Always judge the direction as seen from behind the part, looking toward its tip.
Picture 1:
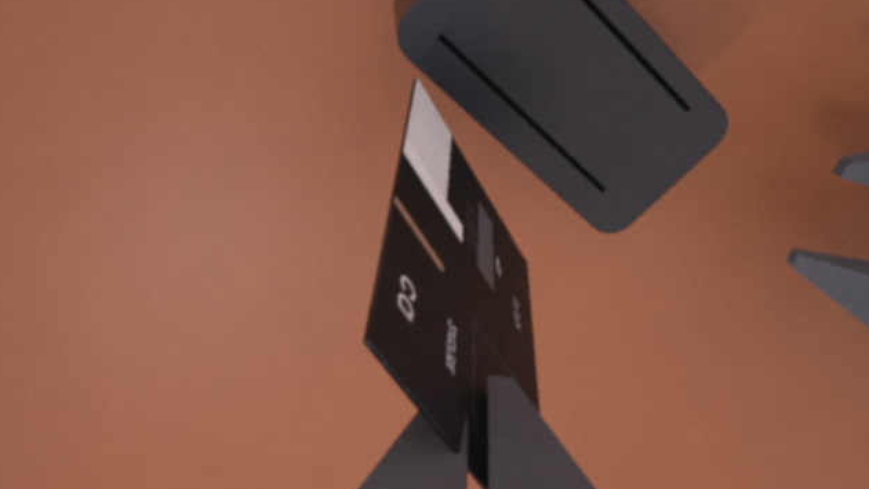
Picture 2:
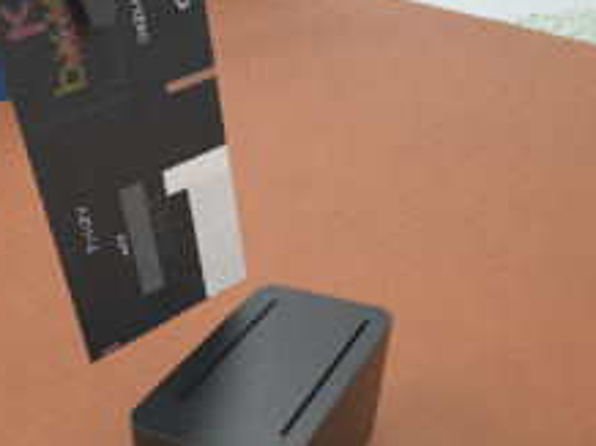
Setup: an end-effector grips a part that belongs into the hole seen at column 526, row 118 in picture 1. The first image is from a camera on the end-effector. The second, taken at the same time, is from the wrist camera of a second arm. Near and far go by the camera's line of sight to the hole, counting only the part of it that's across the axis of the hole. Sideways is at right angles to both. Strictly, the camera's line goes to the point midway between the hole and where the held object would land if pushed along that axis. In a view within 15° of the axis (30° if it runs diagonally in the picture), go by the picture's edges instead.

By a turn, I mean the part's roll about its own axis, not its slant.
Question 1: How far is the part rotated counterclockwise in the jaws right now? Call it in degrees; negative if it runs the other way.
28
